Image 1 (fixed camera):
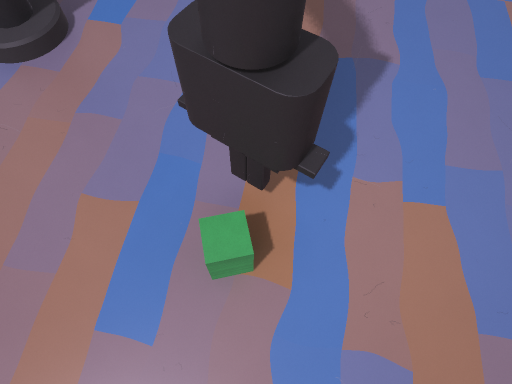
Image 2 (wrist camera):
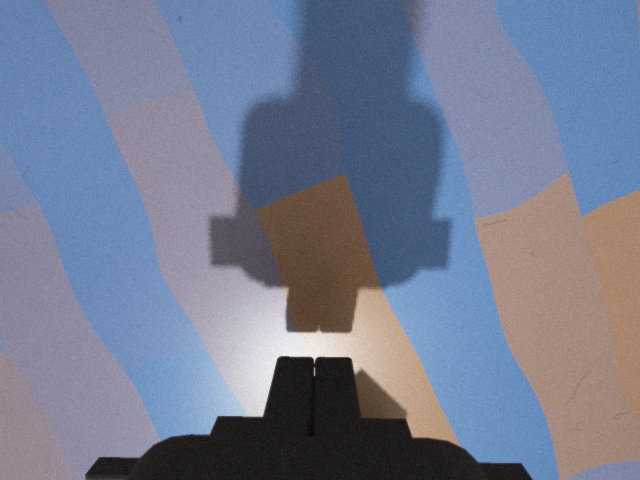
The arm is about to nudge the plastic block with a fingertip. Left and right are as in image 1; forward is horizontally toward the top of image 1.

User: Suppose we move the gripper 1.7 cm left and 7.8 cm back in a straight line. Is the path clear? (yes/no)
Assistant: no
